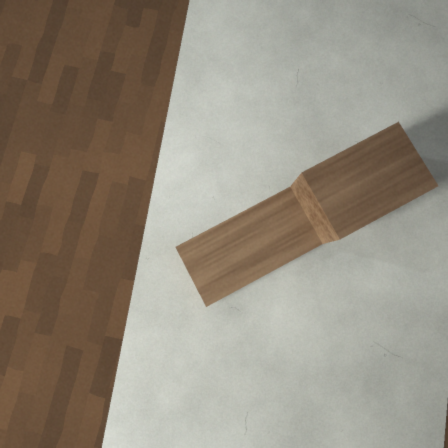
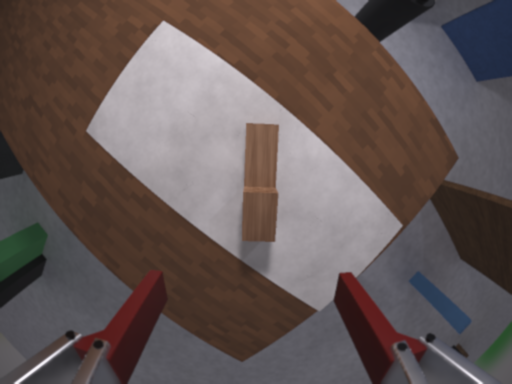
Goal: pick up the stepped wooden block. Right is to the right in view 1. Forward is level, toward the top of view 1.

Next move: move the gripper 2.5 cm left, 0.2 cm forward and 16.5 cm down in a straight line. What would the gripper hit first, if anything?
Nothing
